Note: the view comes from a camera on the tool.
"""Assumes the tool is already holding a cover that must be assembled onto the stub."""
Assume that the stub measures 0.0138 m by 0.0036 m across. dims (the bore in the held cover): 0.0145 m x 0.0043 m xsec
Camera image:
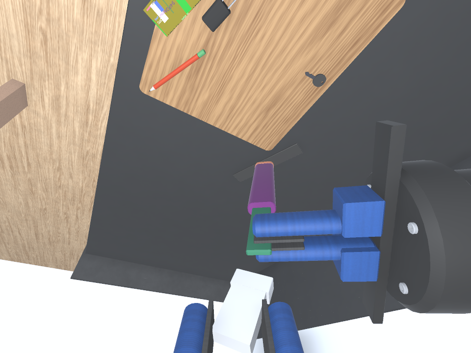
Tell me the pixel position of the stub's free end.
(258, 253)
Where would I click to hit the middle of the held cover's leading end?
(254, 278)
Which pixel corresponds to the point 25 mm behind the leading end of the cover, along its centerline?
(235, 330)
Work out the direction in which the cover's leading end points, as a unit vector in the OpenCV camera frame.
[0.38, -0.46, 0.81]
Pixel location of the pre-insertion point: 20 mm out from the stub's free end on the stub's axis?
(256, 282)
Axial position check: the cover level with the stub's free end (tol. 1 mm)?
no
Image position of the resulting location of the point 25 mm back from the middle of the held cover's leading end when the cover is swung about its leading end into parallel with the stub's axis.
(251, 328)
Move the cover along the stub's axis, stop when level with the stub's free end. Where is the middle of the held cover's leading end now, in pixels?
(256, 258)
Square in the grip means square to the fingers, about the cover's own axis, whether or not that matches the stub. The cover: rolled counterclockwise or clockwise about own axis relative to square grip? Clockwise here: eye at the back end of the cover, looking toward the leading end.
counterclockwise
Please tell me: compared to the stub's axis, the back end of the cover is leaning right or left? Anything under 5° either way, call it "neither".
left
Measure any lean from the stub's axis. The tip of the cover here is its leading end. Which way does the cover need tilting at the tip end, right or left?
Left
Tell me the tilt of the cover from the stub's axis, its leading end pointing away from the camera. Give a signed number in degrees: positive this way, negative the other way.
-9
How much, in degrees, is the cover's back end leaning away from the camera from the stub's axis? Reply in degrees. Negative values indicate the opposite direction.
9
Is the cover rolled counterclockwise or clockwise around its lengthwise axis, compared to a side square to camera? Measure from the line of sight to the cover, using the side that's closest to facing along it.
counterclockwise
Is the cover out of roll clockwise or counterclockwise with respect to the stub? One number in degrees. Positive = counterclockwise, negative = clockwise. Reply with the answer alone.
-3
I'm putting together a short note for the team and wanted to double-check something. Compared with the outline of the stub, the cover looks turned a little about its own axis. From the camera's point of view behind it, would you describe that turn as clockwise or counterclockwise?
Clockwise
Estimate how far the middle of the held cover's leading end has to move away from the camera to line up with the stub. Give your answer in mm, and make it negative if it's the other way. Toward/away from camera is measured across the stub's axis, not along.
-3.6
